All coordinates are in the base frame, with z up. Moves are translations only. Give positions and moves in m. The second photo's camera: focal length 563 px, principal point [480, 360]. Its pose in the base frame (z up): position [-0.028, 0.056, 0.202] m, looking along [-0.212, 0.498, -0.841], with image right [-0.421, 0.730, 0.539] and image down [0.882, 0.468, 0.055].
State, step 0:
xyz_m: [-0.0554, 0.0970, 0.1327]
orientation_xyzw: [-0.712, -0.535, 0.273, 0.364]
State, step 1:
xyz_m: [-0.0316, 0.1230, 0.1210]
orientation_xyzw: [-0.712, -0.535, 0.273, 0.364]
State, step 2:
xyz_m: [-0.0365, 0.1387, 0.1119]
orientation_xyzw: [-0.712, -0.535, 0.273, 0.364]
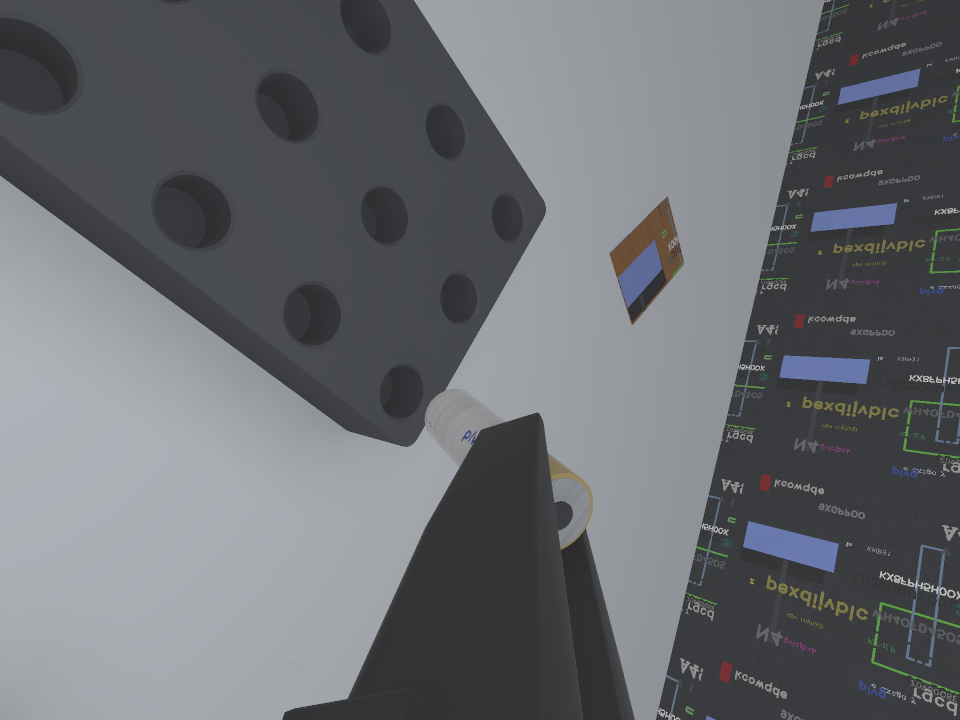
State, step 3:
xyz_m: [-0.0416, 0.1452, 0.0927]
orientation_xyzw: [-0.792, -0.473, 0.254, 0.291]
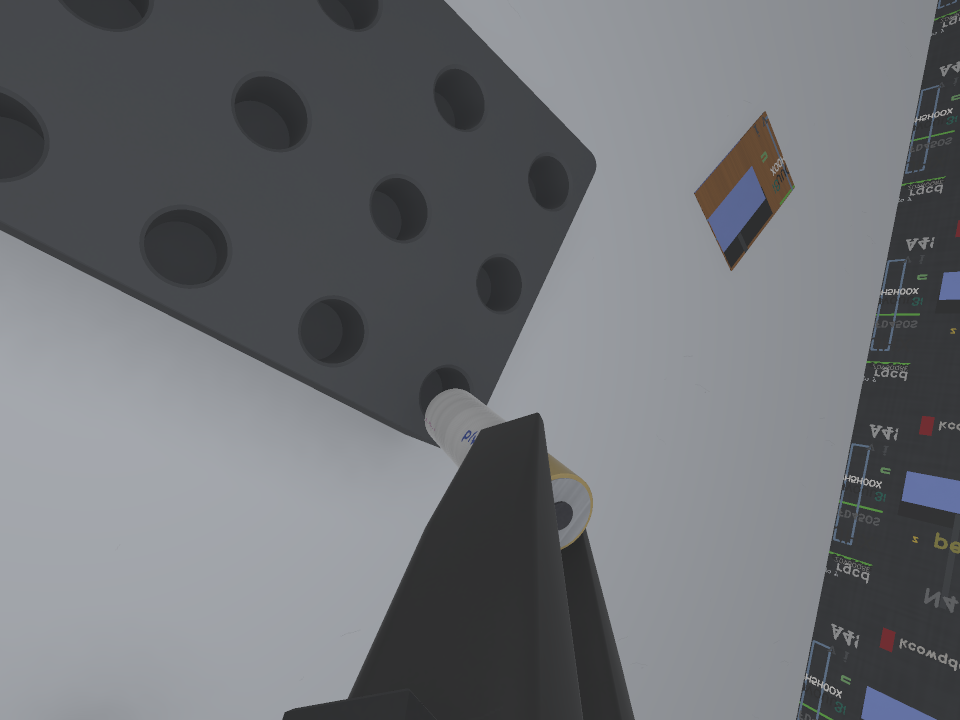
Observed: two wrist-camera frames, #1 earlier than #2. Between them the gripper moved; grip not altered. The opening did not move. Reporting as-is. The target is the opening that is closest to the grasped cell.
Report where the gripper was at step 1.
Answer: [-0.0316, 0.1230, 0.1210]

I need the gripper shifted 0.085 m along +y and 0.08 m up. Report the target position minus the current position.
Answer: [0.0000, 0.0850, 0.0800]
